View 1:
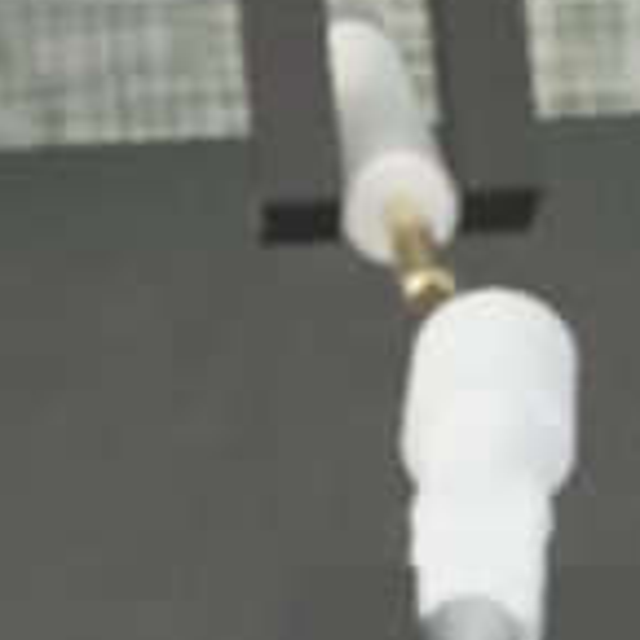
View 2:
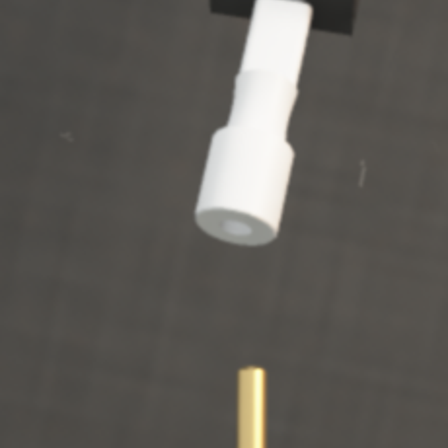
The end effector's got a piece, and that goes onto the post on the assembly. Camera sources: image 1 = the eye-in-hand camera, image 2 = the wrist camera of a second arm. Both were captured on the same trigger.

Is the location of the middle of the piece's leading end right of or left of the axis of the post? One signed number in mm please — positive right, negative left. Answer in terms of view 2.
-2.9
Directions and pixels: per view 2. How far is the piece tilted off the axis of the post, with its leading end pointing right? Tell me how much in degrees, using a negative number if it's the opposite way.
-11
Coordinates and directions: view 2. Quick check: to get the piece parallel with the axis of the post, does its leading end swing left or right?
Right
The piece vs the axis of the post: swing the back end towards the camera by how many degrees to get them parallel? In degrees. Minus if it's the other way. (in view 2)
5
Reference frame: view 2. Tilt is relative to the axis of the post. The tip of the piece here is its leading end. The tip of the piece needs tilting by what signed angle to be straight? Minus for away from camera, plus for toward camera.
-5°
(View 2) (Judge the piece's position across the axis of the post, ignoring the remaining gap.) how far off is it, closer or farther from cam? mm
closer, 2.9 mm
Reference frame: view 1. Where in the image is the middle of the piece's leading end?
(495, 361)
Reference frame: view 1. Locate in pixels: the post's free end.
(431, 298)
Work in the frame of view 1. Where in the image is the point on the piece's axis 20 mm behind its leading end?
(485, 477)
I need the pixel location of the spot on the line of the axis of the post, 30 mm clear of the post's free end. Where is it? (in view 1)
(475, 425)
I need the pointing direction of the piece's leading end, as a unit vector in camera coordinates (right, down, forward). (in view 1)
[0.02, -0.52, 0.85]
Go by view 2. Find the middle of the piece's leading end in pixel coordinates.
(235, 227)
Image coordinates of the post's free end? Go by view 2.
(251, 368)
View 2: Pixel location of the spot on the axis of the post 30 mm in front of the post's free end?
(252, 195)
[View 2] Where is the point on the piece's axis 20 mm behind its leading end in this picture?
(258, 120)
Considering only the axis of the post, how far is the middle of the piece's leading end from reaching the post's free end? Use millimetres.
23.3 mm
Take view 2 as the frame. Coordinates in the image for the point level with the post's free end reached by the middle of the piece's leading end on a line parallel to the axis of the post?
(234, 364)
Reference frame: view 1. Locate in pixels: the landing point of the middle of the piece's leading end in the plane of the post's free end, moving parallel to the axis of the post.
(459, 268)
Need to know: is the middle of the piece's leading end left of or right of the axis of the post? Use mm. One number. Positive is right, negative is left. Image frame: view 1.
3.5
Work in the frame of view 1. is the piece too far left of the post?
no
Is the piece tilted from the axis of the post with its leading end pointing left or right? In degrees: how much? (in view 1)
12° right
